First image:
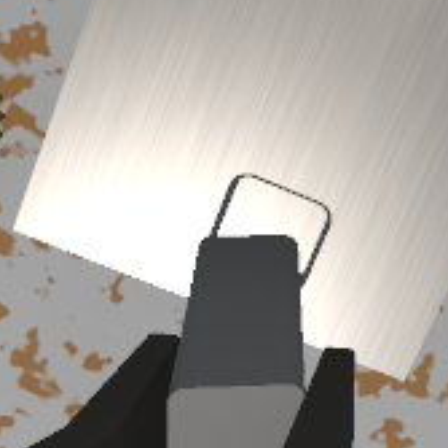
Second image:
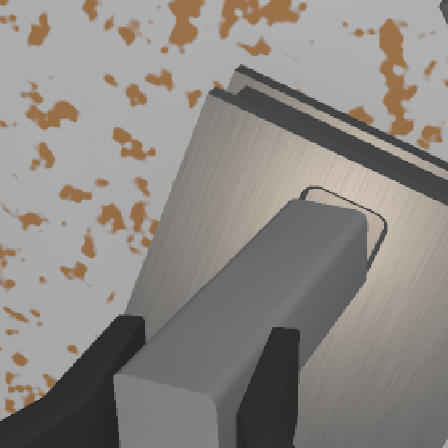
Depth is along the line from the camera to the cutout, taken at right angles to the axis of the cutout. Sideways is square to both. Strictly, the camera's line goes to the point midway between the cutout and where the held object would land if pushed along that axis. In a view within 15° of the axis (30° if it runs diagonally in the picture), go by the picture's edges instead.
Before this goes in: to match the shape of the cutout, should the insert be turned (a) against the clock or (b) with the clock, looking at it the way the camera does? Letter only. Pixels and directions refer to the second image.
b
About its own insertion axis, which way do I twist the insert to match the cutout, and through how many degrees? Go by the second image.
Clockwise, through 21 degrees.
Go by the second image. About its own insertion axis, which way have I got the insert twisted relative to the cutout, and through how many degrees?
Counterclockwise, through 21 degrees.
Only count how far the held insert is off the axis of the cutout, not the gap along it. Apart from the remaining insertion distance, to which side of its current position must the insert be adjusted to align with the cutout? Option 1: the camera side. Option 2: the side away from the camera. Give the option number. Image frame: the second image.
2
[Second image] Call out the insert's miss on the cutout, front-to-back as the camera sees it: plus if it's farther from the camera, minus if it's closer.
-5 mm
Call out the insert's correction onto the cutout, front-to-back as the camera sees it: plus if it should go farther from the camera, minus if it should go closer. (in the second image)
+5 mm
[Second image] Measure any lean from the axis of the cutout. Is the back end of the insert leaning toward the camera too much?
No
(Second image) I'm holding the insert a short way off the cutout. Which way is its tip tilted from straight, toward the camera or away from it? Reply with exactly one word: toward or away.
toward
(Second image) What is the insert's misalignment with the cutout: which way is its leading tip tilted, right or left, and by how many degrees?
Right, 8 degrees
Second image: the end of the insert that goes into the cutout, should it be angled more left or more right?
left
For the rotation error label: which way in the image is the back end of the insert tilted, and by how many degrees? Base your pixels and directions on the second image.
Left, 8°
